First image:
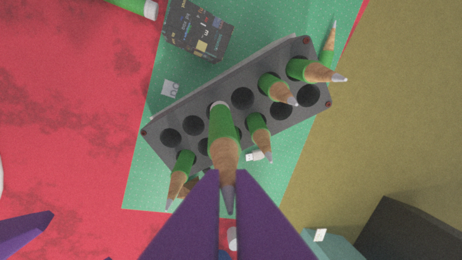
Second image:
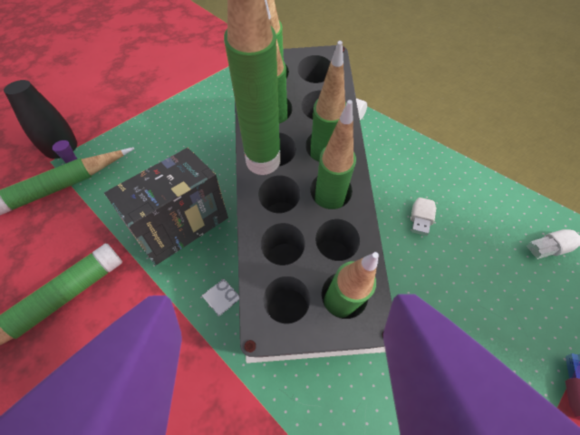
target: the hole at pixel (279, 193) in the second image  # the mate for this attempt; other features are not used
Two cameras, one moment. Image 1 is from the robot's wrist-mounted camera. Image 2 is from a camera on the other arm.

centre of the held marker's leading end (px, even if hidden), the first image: (219, 110)
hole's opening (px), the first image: (217, 112)
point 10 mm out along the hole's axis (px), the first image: (216, 115)
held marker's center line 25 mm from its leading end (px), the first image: (220, 118)
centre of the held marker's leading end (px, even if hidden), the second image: (263, 161)
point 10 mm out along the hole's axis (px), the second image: (278, 186)
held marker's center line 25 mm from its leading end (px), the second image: (260, 132)
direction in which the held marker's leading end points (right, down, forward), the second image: [-0.01, 0.42, 0.91]
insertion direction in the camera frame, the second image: [0.01, 0.37, 0.93]
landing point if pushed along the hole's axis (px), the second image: (266, 182)
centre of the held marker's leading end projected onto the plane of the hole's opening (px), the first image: (220, 103)
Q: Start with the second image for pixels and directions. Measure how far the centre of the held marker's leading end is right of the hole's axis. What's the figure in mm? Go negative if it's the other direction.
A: -7
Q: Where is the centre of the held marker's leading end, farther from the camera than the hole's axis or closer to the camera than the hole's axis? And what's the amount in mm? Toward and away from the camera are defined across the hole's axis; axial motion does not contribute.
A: 9 mm farther
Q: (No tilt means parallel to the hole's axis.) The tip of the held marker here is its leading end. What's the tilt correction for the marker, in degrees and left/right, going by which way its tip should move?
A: 1.8° right
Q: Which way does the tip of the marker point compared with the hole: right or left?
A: Left
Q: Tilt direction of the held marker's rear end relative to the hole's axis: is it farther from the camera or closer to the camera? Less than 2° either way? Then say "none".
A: farther
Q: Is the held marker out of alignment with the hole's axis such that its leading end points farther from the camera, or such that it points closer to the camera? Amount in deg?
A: 3.4° closer
